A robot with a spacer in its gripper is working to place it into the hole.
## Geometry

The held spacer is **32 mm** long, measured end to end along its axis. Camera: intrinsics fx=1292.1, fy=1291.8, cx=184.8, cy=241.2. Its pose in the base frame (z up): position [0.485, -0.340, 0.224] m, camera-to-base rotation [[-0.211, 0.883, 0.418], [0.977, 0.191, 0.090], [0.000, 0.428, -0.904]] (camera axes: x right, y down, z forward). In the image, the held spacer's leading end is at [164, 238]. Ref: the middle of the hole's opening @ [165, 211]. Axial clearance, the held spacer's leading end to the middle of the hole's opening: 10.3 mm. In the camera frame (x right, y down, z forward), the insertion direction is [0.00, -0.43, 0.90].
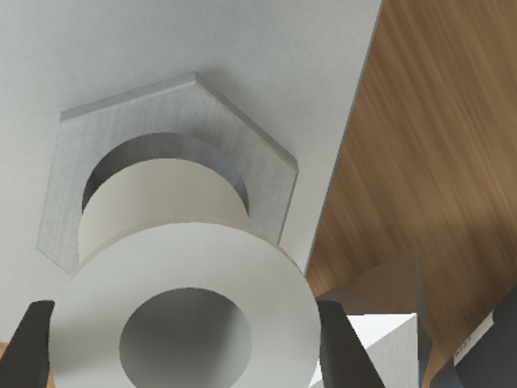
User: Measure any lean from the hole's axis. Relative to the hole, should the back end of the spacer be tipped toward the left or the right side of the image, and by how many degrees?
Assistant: Toward the left side, 6 degrees
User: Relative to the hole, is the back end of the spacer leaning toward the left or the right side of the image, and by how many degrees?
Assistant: Toward the right side, 6 degrees
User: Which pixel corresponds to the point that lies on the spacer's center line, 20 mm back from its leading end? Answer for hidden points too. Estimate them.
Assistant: [177, 302]
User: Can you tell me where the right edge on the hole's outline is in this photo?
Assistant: [249, 214]
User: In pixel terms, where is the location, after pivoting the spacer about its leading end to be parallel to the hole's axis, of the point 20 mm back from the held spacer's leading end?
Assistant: [162, 302]
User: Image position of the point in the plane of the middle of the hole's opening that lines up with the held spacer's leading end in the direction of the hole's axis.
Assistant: [165, 210]
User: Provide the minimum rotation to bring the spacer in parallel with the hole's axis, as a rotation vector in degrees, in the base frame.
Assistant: [6, 1, 0]
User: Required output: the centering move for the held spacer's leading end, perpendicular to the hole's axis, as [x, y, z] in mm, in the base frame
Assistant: [0.2, 0.0, 0.0]
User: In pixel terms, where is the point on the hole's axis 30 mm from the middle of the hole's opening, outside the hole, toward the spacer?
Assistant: [162, 302]
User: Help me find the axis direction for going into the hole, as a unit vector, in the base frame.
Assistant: [0.00, 0.00, -1.00]
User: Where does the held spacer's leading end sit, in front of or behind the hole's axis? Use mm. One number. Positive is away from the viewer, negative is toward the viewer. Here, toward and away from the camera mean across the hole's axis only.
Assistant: -0.2
